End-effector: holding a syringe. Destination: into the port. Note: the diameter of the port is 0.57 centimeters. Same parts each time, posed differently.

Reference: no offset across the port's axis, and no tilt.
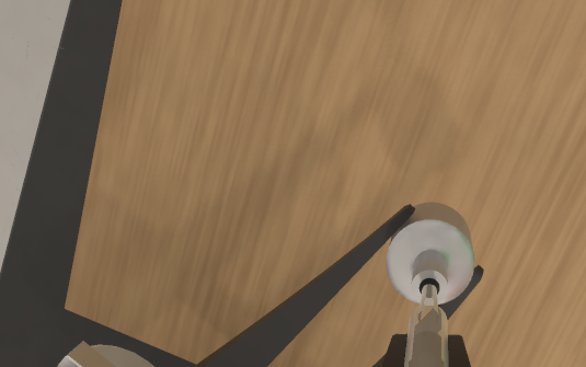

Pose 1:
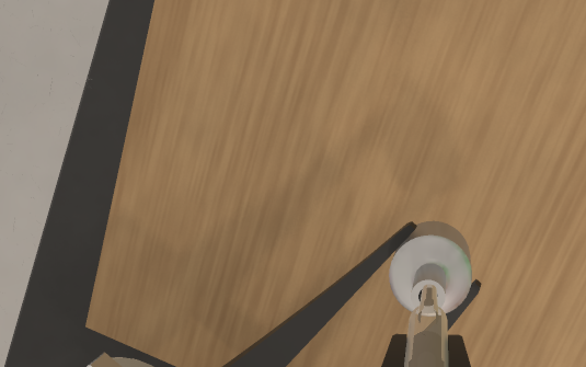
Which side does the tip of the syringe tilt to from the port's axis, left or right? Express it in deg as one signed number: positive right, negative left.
-1
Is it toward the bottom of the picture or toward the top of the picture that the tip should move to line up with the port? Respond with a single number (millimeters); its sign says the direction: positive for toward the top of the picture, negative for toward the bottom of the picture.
-6.2
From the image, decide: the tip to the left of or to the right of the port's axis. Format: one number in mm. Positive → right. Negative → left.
1.0
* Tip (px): [429, 291]
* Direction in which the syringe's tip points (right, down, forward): [-0.02, -0.17, 0.99]

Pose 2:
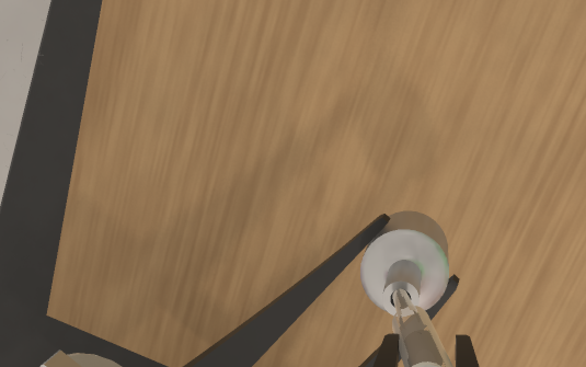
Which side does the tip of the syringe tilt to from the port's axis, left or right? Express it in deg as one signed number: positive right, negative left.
-8
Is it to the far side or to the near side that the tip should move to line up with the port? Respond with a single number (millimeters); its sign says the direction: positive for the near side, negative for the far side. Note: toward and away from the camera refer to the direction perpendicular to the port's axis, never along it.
-1.5
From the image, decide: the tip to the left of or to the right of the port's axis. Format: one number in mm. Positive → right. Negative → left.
-0.3
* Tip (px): [400, 296]
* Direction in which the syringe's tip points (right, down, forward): [-0.18, -0.13, 0.97]

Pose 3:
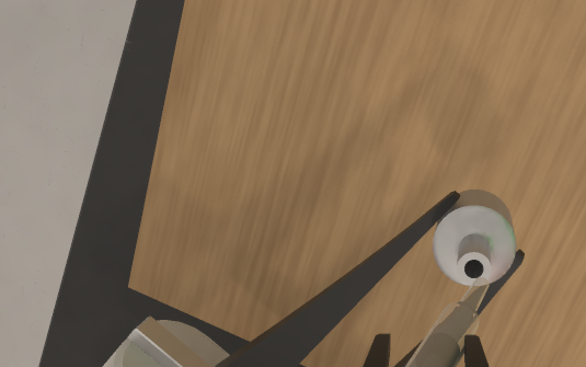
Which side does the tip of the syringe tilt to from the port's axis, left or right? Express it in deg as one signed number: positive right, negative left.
12
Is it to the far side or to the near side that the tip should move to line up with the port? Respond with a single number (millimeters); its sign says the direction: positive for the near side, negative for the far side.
-1.2
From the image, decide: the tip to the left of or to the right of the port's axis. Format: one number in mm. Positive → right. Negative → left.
2.2
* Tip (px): [481, 284]
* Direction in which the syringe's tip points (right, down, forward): [0.23, -0.23, 0.95]

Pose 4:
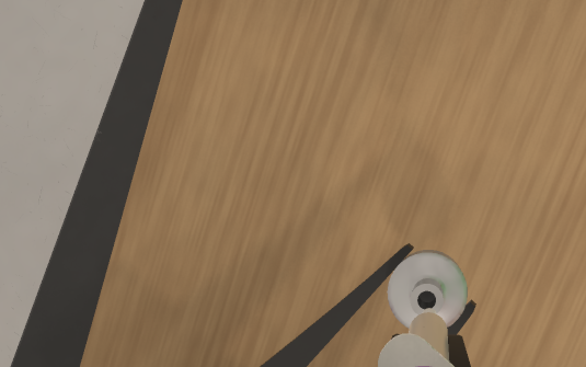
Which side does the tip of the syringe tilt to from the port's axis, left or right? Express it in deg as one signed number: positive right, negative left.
0
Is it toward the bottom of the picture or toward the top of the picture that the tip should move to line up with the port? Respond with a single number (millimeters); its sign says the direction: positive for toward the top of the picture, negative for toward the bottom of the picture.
1.5
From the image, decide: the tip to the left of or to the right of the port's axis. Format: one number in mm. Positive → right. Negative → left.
1.0
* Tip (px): [429, 315]
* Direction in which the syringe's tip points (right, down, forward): [-0.03, 0.01, 1.00]

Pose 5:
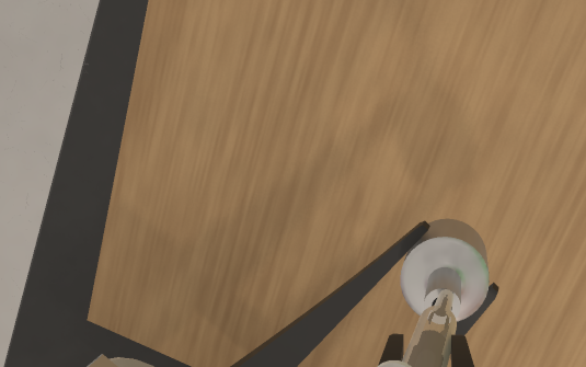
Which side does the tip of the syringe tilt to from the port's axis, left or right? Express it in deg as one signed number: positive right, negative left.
3
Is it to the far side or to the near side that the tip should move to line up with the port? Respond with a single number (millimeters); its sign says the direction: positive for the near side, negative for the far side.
-3.1
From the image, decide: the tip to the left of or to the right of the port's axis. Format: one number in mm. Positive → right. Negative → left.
0.9
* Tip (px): [446, 296]
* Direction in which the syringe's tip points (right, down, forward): [0.07, -0.13, 0.99]

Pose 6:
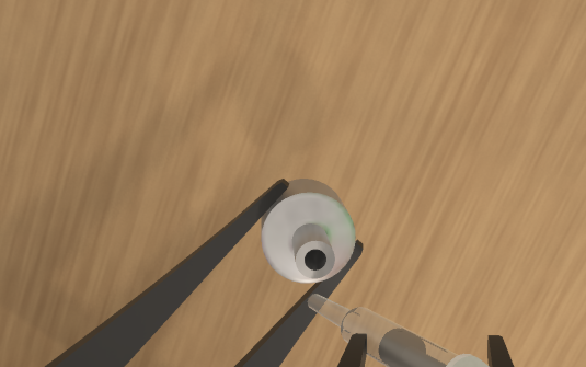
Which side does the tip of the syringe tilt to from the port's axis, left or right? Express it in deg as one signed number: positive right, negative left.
-20
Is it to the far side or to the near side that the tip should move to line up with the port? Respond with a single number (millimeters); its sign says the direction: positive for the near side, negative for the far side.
10.5
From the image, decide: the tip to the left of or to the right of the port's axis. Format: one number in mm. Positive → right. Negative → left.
-2.8
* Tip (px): [314, 301]
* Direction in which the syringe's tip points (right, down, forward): [-0.56, -0.12, 0.82]

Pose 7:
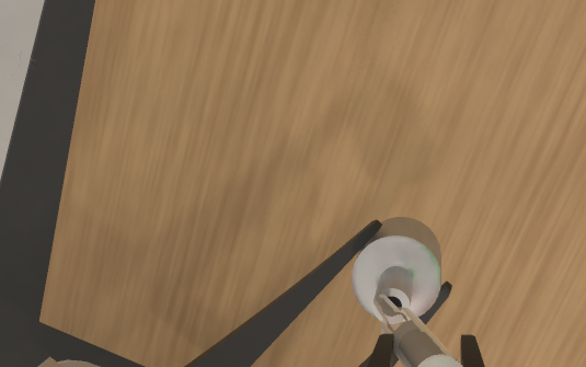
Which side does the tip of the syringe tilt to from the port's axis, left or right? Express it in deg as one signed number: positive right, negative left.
-14
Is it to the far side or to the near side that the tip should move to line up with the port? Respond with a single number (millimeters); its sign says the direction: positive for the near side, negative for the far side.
-1.0
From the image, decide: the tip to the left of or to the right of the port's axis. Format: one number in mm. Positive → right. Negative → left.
-3.1
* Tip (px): [380, 301]
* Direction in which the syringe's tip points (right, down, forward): [-0.28, -0.10, 0.96]
